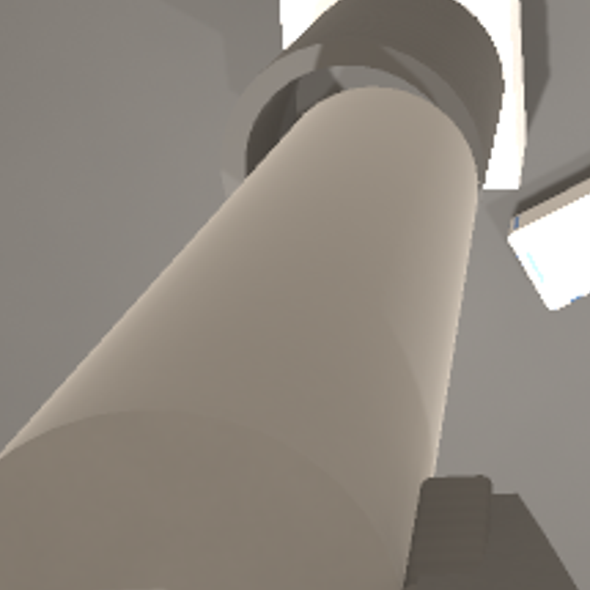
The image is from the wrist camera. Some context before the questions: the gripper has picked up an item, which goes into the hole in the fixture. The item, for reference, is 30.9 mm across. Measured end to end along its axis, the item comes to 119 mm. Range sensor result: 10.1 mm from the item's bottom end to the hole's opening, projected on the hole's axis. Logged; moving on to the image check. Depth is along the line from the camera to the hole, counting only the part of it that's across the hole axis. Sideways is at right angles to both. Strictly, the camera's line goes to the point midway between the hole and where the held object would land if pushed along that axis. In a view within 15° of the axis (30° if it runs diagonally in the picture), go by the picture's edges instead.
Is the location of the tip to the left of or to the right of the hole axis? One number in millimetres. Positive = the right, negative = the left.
+4.4

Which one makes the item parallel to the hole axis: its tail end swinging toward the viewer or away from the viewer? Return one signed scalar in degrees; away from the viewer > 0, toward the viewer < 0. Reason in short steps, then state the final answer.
If it were straight, the item would be seen about 20° from end-on
It's seen about 15° from end-on
Its tail end leans 20 - 15 = 5° toward the viewer, so its tip points away from the viewer
Answer: +5

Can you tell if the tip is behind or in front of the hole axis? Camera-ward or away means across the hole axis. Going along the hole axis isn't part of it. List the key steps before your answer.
Tip at [376, 186], hole at [352, 170]
Gap along the axis ≈ 10.1 mm
Pushed straight in, it lands at [386, 167]
Its miss has a component of 18.0 px toward the viewer
Scale that way ≈ 5.93 px/mm
Offset = 18.0 / 5.93 = 3.0 mm
Answer: In front

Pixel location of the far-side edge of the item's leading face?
[331, 272]

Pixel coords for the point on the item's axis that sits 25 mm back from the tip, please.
[355, 231]

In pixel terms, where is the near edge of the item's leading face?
[422, 98]

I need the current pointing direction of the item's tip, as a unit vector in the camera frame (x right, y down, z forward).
[-0.04, -0.21, 0.98]

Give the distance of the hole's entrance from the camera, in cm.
21.4 cm

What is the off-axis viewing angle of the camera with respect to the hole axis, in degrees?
20
